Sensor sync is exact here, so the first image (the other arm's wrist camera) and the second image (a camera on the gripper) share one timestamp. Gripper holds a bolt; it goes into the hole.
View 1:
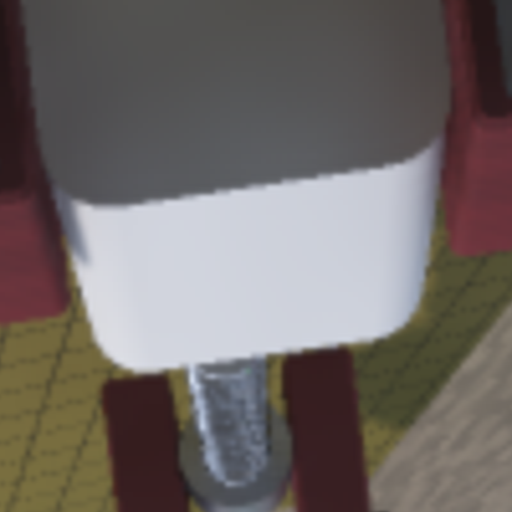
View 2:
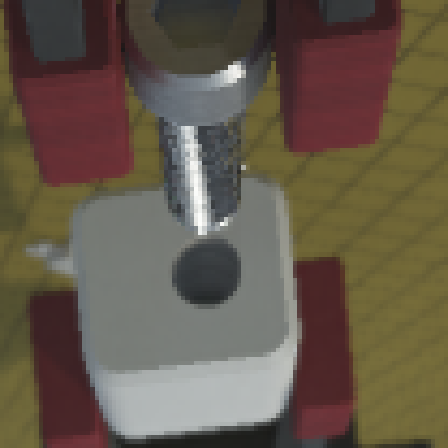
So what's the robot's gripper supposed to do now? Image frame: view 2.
It's lined up and straight, so slide it straight in.
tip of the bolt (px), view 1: (223, 336)
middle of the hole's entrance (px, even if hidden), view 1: (210, 214)
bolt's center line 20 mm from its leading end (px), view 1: (231, 410)
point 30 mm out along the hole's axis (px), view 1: (226, 355)
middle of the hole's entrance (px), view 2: (206, 271)
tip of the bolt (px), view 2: (203, 194)
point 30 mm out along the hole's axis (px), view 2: (202, 176)
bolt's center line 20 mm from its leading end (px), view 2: (200, 114)
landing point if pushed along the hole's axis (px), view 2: (207, 271)
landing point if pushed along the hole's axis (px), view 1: (209, 215)
